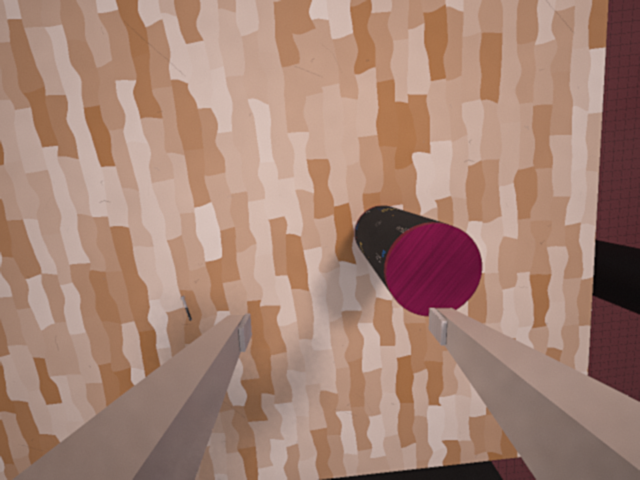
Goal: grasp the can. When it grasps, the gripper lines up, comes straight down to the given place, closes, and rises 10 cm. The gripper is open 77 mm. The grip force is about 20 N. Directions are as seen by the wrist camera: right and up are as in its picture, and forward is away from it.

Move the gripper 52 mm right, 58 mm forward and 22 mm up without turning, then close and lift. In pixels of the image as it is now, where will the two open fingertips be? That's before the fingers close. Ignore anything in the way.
(356, 263) and (479, 259)

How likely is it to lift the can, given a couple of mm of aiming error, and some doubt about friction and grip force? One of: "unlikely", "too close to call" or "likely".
likely
